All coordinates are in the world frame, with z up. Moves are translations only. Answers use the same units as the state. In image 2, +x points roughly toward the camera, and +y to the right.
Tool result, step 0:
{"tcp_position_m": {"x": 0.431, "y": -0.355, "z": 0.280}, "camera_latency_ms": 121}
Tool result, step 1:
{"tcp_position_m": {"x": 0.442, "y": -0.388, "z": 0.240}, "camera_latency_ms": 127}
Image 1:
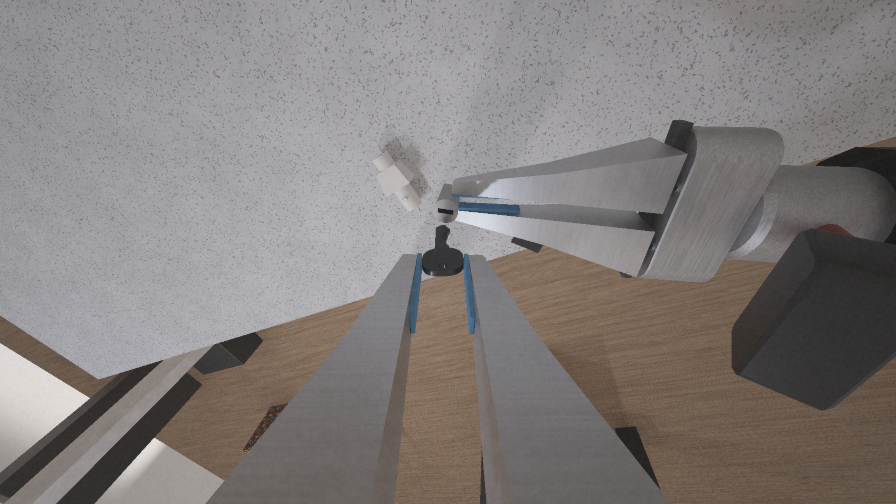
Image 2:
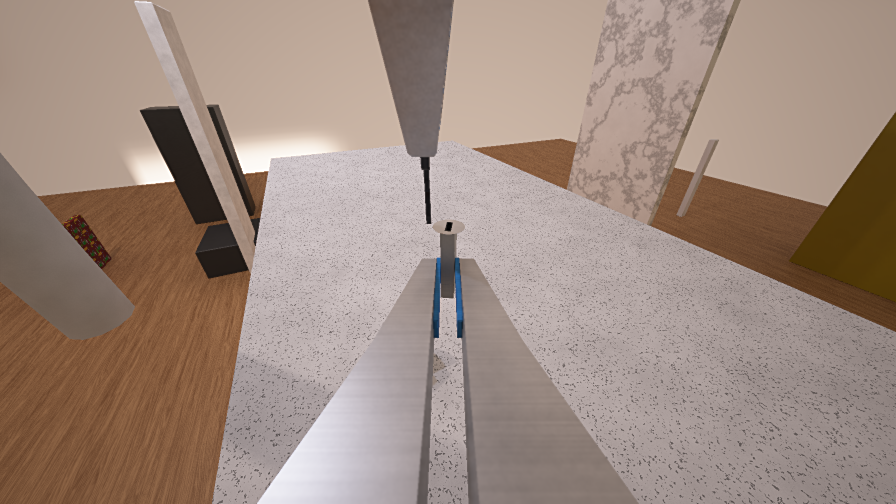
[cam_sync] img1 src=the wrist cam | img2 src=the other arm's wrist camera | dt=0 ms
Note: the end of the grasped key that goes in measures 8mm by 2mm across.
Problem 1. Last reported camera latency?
127 ms
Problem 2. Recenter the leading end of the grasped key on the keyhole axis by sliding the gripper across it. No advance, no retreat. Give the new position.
{"x": 0.444, "y": -0.380, "z": 0.240}
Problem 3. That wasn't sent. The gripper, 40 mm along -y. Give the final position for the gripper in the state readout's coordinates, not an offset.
{"x": 0.442, "y": -0.428, "z": 0.240}
